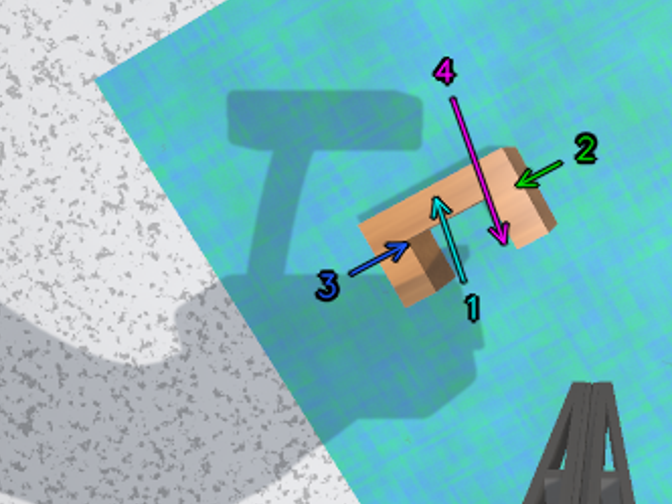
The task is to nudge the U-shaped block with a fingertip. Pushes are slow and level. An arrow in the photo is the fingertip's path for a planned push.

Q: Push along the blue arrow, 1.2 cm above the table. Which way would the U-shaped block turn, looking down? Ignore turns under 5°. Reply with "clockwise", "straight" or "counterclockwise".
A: straight

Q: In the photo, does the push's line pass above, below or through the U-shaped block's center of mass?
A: Through it

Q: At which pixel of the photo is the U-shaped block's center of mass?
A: (458, 216)
